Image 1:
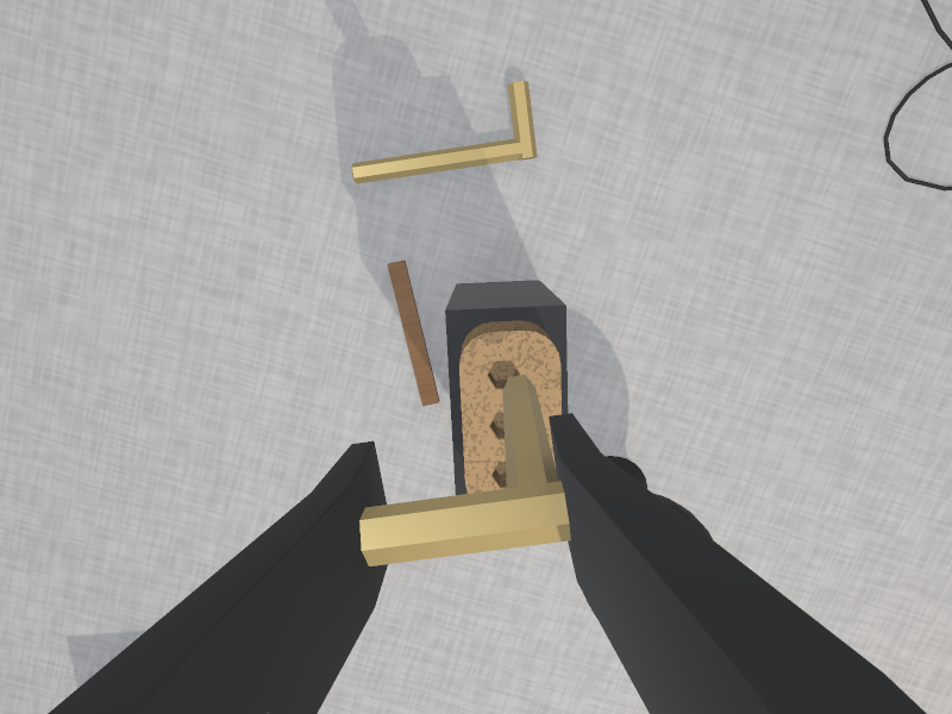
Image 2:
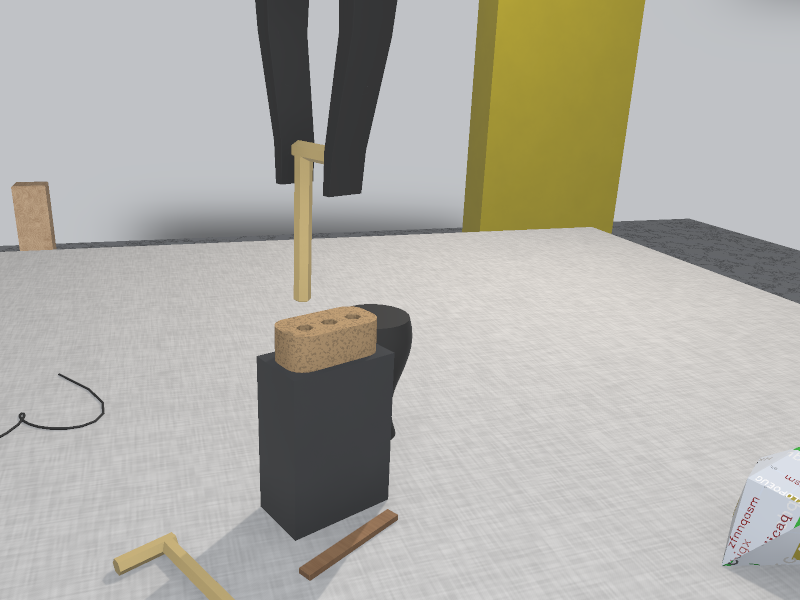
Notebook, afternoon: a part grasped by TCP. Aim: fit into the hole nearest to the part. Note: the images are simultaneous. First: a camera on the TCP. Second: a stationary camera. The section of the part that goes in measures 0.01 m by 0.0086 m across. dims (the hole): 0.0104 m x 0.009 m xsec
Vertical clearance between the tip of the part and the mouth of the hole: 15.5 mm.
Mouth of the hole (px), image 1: [503, 375]
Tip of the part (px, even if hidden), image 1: [518, 389]
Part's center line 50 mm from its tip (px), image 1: [527, 445]
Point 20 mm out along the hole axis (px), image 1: [506, 390]
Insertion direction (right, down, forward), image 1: [0.01, -0.20, 0.98]
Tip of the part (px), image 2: [302, 299]
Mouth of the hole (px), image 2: [304, 327]
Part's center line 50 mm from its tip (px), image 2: [303, 214]
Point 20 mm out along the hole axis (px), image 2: [304, 294]
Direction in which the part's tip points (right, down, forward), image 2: [-0.05, 0.94, 0.34]
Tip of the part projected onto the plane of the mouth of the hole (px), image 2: [302, 325]
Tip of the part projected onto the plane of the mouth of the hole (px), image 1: [516, 377]

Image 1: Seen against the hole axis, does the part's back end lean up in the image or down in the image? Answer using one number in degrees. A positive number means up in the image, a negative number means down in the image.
0

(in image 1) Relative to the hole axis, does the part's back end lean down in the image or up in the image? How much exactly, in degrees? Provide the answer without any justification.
0 degrees

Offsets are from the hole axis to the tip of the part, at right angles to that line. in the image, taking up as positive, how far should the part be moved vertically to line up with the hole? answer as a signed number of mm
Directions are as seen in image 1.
+0.8 mm

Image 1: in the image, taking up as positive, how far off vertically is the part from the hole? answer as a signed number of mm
-0.8 mm

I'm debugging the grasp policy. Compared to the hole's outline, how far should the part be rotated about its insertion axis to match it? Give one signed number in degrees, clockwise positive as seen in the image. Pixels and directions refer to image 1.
6°

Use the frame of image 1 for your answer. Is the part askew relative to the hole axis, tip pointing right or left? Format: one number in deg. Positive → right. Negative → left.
1

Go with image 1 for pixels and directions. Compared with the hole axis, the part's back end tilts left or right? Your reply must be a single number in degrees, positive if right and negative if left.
-1

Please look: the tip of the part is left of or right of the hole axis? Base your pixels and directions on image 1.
Right
